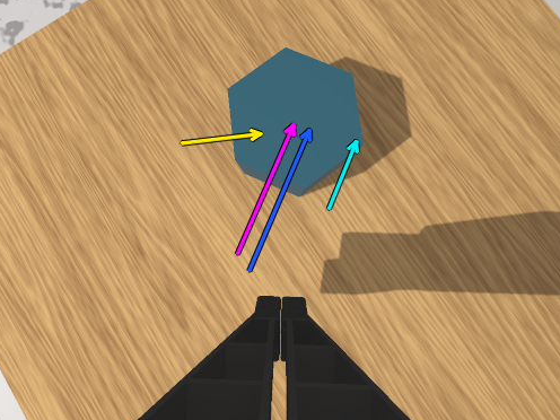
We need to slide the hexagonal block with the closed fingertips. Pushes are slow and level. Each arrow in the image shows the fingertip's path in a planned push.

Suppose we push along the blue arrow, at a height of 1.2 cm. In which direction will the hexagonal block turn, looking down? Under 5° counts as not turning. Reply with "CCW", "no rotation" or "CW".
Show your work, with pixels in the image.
The push goes from [249, 270] to [309, 130].
In the image, it goes mostly up.
The center of mass is at [293, 128]. Projected to the push's height, it's at [292, 132].
The push's line passes right of the center of mass.
Pushing up, right of the center of mass, turns it counterclockwise.
Answer: CCW
